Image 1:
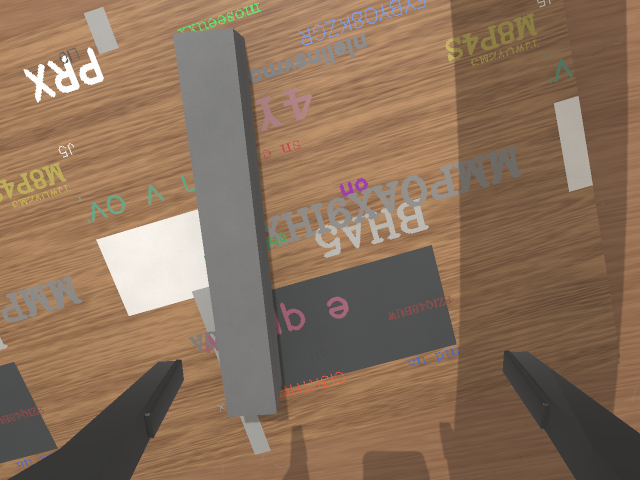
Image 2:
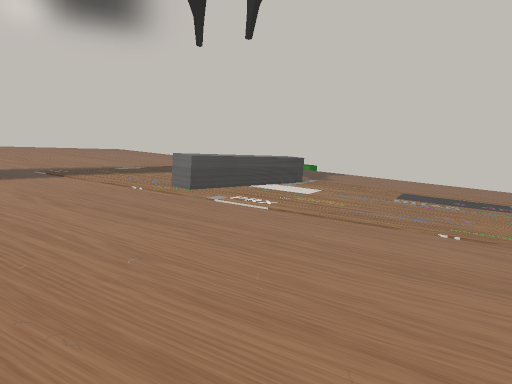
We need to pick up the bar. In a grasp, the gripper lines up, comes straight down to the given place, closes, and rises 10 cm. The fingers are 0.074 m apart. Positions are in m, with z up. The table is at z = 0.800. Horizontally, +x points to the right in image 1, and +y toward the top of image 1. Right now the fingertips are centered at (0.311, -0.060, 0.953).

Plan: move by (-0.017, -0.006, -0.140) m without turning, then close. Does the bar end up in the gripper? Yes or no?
No

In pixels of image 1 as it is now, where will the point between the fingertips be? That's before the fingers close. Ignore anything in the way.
(299, 236)

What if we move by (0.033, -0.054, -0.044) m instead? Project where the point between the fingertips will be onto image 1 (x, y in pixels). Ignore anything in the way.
(431, 442)

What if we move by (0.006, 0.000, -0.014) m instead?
(362, 338)
